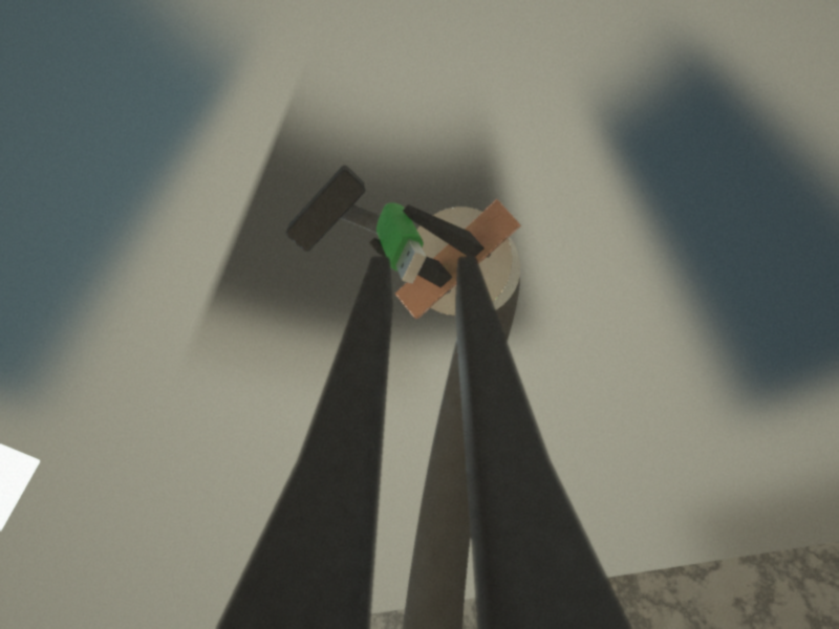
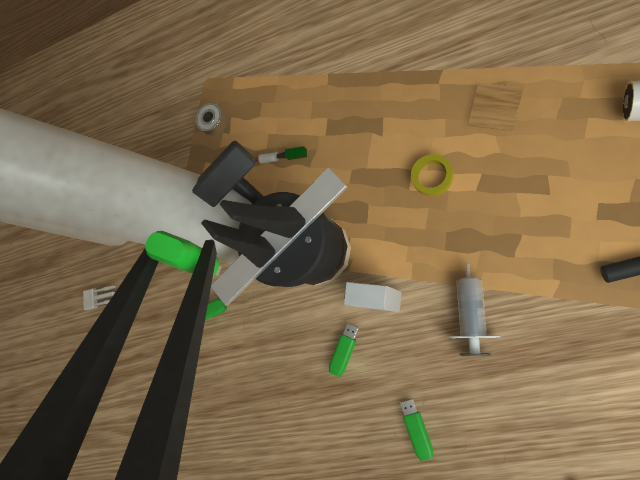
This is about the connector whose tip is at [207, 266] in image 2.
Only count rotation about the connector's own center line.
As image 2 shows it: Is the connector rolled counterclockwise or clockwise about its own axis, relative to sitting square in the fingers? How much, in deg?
22° clockwise
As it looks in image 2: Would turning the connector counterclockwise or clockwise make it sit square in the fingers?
counterclockwise
